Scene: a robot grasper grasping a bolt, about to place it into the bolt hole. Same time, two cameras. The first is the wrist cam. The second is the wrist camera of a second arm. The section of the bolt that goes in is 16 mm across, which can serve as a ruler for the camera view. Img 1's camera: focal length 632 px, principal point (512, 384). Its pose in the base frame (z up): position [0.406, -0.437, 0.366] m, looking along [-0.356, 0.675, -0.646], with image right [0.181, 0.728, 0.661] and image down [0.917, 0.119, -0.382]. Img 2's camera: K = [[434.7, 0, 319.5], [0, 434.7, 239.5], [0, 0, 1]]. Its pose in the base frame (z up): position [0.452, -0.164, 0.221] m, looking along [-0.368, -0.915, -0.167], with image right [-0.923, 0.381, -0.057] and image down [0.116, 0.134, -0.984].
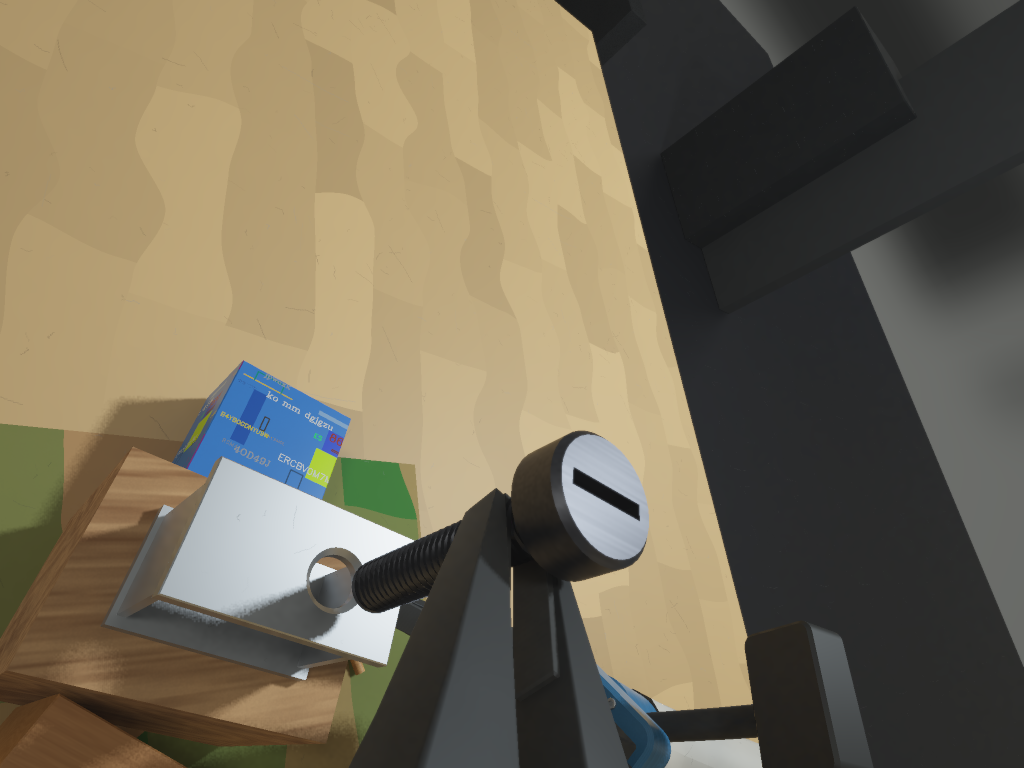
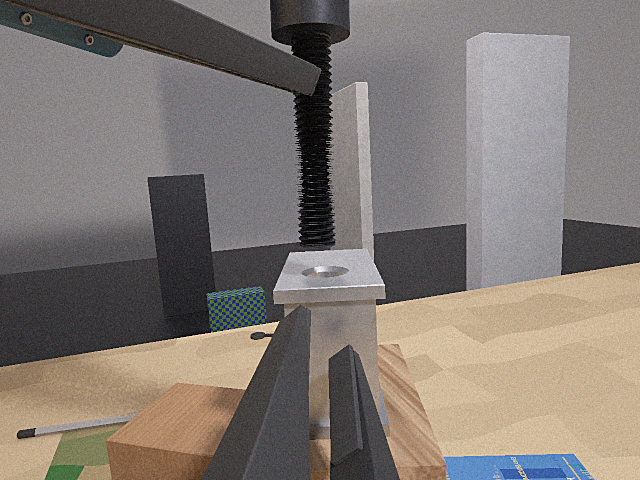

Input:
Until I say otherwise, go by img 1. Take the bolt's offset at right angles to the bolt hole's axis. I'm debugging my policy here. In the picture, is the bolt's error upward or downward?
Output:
Downward
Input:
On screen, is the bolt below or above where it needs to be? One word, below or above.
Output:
below
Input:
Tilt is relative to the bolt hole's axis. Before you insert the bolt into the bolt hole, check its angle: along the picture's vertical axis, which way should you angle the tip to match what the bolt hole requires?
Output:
Up
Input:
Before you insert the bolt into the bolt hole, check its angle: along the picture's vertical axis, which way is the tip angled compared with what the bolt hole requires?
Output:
Down
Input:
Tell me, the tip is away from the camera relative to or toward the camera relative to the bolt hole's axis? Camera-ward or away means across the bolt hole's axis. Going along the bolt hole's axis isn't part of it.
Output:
away
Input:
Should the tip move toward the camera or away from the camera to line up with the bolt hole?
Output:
toward
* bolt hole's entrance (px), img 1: (337, 579)
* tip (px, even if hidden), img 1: (373, 587)
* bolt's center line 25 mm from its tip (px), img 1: (418, 569)
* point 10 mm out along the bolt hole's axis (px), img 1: (352, 574)
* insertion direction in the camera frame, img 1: [-0.66, 0.38, 0.65]
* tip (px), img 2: (317, 245)
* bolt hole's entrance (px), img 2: (325, 271)
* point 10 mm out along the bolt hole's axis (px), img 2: (323, 249)
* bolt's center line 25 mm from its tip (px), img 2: (315, 185)
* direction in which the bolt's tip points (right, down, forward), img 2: [0.03, 0.99, 0.15]
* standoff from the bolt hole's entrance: 13 mm
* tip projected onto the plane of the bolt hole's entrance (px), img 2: (319, 275)
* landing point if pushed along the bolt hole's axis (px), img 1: (352, 594)
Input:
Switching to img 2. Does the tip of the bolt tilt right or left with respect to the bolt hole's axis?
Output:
left
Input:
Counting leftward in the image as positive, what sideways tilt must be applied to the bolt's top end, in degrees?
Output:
1.5°
